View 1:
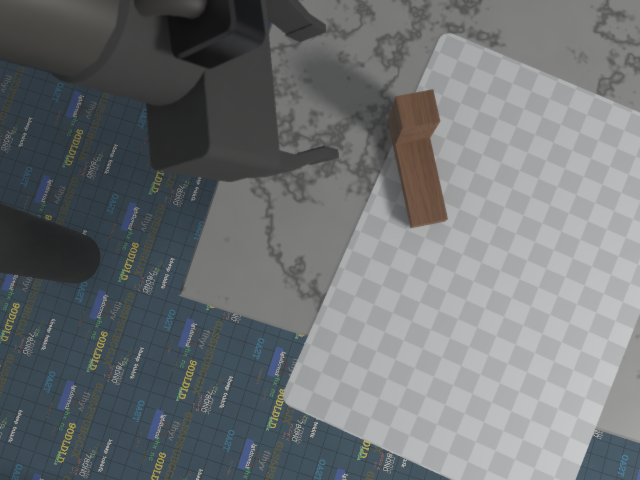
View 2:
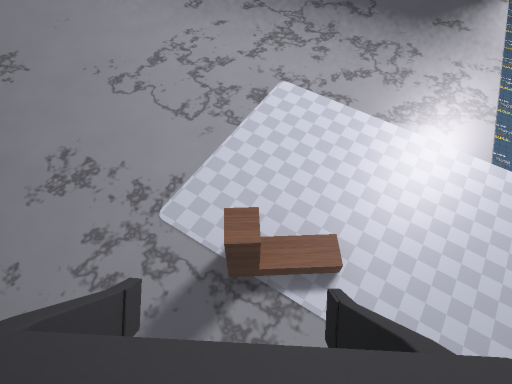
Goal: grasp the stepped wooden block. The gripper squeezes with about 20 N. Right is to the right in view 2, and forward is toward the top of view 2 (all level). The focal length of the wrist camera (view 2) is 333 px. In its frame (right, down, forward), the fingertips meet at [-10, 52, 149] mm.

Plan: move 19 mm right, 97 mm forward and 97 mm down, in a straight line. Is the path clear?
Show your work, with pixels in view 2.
Path of the gripper's tip: [233, 308] to [264, 224]
Height above the table: 133 mm to 36 mm
Nothing is in the way.
Answer: Yes.

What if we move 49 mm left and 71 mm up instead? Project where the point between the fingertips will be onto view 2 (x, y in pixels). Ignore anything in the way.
[41, 235]

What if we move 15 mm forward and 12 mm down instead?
[235, 284]
